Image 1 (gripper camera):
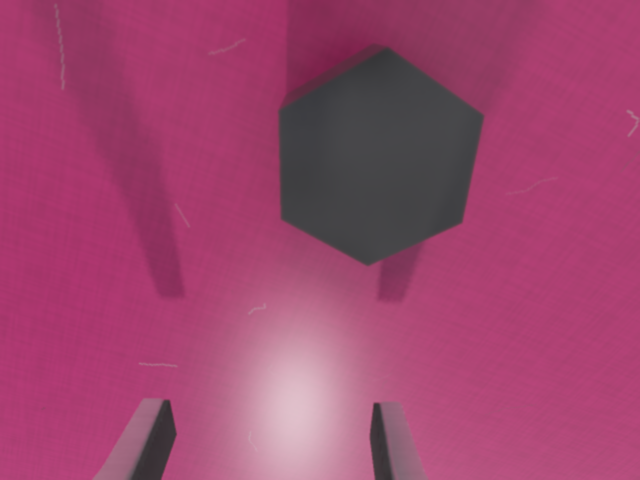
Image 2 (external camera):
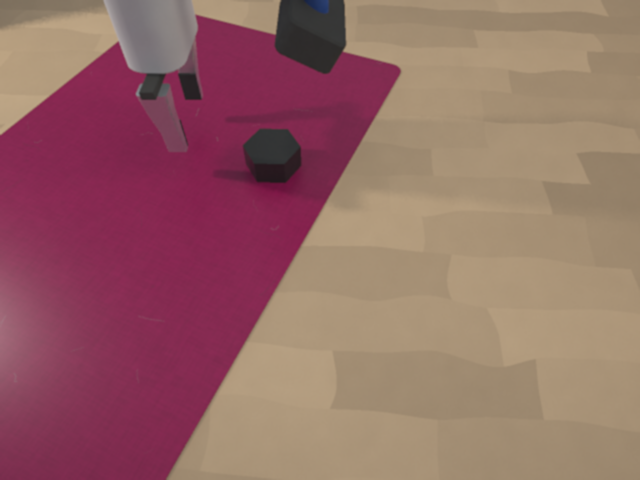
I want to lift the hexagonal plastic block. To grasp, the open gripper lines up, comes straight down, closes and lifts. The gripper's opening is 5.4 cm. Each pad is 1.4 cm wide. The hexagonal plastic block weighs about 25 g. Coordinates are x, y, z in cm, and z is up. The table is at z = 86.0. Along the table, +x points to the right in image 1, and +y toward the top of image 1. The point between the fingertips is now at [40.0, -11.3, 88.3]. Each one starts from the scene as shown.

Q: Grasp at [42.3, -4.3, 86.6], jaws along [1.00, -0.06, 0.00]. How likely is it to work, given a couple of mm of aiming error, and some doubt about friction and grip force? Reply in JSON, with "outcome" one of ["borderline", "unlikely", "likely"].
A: {"outcome": "likely"}

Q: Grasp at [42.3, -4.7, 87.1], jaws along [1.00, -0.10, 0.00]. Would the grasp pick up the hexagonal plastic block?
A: Yes

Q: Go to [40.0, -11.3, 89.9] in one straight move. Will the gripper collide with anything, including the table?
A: No.
